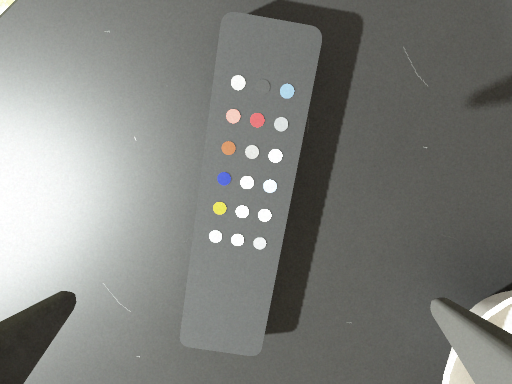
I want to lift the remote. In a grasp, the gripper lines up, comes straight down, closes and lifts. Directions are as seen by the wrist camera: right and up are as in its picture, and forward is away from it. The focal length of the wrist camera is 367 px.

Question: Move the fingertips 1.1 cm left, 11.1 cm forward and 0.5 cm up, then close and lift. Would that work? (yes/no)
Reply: yes

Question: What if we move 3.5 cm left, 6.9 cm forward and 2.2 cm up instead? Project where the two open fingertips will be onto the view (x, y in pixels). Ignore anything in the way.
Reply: (72, 204) and (278, 208)
